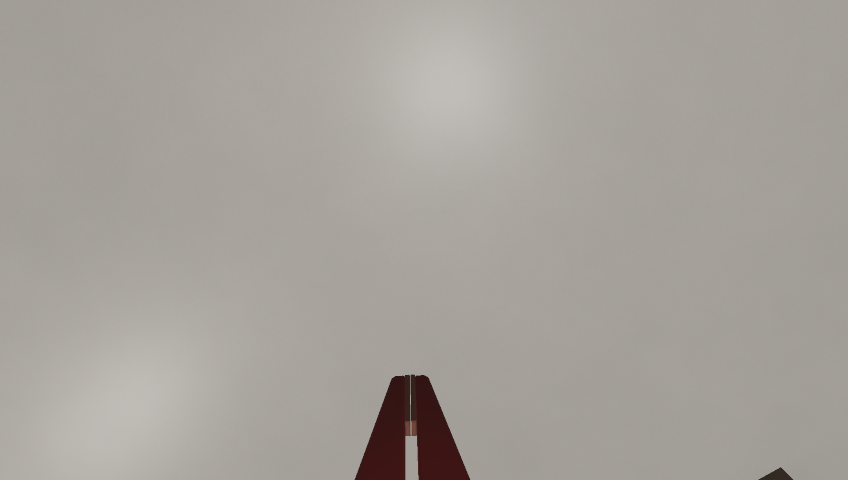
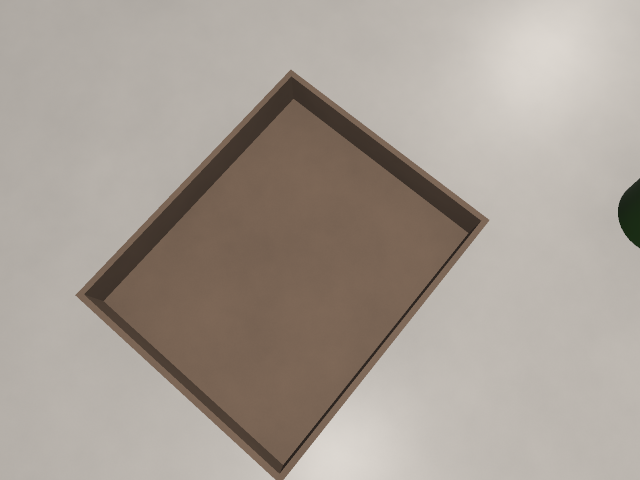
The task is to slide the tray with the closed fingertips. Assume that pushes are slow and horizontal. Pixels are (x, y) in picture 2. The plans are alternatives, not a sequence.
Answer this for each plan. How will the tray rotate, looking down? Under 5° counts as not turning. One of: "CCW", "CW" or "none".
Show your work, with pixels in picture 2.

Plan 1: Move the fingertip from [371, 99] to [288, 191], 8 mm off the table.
Center of mass: [288, 264]
Looking along the push, its line passes 36 mm right of the center of mass.
Pushing on the right turns it counterclockwise.
Answer: CCW

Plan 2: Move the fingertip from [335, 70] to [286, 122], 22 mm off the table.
Center of mass: [288, 264]
Looking along the push, its line passes 67 mm right of the center of mass.
Pushing on the right turns it counterclockwise.
Answer: CCW

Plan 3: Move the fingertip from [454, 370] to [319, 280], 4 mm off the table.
Center of mass: [288, 264]
Looking along the push, its line passes 4 mm right of the center of mass.
That leaves almost no lever to turn it.
Answer: none

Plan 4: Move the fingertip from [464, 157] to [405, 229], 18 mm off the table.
Center of mass: [288, 264]
Looking along the push, its line passes 47 mm left of the center of mass.
Pushing on the left turns it clockwise.
Answer: CW

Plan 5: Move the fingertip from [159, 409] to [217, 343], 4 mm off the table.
Center of mass: [288, 264]
Looking along the push, its line passes 2 mm left of the center of mass.
That leaves almost no lever to turn it.
Answer: none

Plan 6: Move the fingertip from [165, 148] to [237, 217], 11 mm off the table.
Center of mass: [288, 264]
Looking along the push, its line passes 1 mm right of the center of mass.
That leaves almost no lever to turn it.
Answer: none

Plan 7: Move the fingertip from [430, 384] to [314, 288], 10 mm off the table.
Center of mass: [288, 264]
Looking along the push, its line passes 1 mm left of the center of mass.
That leaves almost no lever to turn it.
Answer: none

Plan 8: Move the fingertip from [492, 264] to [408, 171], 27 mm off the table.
Center of mass: [288, 264]
Looking along the push, its line passes 105 mm right of the center of mass.
Pushing on the right turns it counterclockwise.
Answer: CCW
